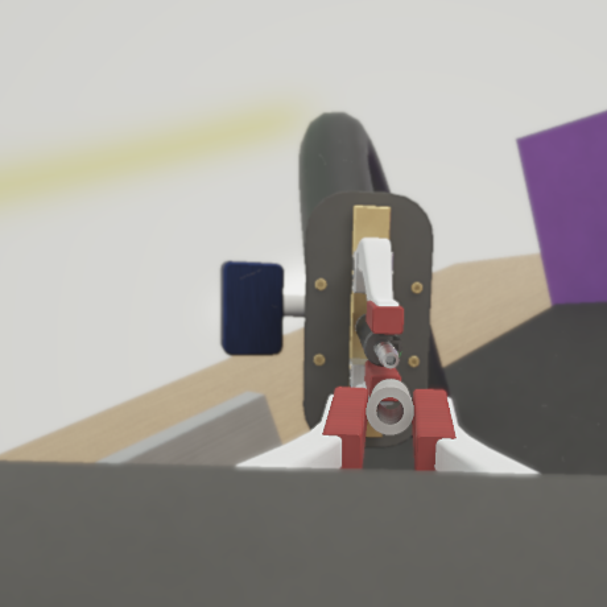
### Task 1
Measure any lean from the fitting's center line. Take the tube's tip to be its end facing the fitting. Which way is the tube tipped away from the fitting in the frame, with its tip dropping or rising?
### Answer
dropping
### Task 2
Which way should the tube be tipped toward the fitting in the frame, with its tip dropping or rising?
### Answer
rising
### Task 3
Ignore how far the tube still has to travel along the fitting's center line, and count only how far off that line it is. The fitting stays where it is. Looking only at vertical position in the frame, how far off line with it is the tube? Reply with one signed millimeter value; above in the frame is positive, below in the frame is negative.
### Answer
-11 mm
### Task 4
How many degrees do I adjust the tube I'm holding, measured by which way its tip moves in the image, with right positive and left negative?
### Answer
-6°
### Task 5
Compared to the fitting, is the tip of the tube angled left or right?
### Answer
Right.
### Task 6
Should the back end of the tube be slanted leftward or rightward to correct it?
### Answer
It should be slanted rightward.
